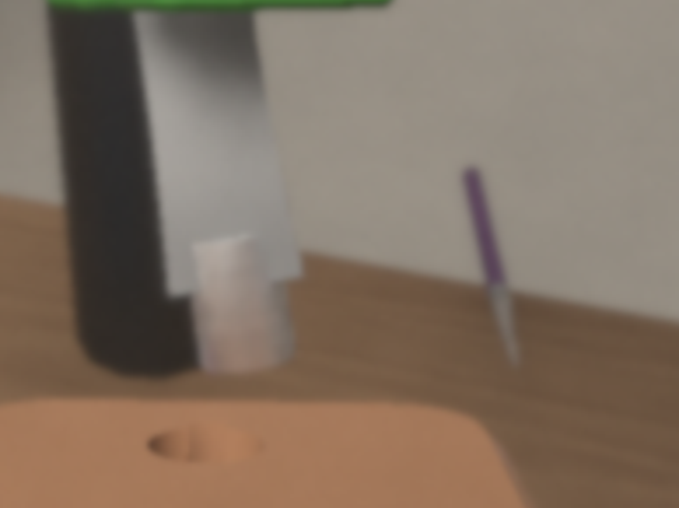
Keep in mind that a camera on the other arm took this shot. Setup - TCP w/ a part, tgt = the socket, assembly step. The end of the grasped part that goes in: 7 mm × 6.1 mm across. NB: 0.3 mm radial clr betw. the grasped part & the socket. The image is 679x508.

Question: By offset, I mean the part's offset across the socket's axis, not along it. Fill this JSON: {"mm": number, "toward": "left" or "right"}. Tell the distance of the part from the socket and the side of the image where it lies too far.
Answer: {"mm": 2.6, "toward": "right"}
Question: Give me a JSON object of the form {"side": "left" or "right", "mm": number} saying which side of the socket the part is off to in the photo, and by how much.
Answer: {"side": "right", "mm": 2.6}
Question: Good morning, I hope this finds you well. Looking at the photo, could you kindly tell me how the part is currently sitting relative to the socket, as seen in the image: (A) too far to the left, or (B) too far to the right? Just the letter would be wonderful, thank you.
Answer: B
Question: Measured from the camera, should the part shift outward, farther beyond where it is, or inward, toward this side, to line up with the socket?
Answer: Inward
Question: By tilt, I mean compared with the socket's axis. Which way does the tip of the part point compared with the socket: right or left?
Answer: Right
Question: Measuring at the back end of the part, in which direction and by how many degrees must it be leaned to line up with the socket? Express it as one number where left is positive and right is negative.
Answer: -9.2°
